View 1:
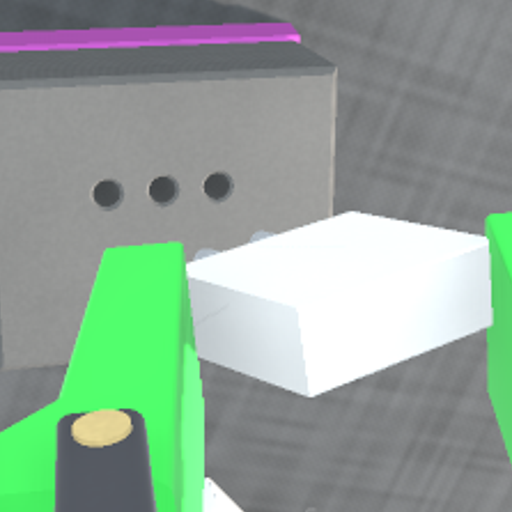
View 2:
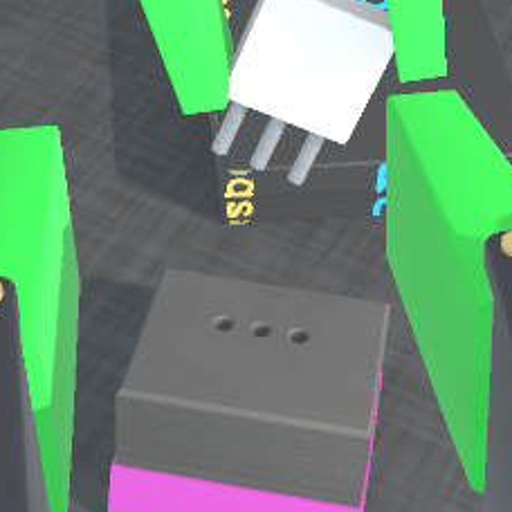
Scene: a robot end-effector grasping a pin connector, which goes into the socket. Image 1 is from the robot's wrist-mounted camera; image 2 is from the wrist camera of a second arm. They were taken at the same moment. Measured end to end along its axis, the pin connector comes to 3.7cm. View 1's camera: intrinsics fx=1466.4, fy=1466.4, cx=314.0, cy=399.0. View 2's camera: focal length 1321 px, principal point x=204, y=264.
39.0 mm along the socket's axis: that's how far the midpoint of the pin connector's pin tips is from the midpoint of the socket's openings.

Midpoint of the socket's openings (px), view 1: x=163, y=190
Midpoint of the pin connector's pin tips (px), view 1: x=204, y=261
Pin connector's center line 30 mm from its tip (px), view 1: x=363, y=304
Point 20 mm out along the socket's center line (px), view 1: x=197, y=232
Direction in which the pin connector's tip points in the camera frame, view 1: [-0.60, -0.22, 0.77]
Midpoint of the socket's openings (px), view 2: x=261, y=329
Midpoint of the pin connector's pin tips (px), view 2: x=257, y=165
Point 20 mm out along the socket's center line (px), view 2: x=268, y=254
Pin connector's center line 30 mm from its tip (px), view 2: x=321, y=32
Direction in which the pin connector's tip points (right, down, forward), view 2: [-0.37, 0.77, 0.52]
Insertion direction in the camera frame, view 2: [-0.04, 0.79, 0.62]
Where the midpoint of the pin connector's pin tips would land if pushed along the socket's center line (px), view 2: x=244, y=318
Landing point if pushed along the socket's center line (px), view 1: x=134, y=174
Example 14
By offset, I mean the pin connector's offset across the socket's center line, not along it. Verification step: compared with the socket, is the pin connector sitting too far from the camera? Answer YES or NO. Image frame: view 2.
YES
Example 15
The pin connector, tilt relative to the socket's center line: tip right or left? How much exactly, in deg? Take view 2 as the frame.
Left, 19°
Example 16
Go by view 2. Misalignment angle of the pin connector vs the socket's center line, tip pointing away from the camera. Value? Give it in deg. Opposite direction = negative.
-6
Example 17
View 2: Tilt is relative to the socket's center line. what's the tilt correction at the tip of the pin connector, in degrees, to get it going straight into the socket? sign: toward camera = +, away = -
-6°
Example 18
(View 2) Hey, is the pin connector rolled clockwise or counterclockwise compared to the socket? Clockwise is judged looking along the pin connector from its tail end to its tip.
Counterclockwise
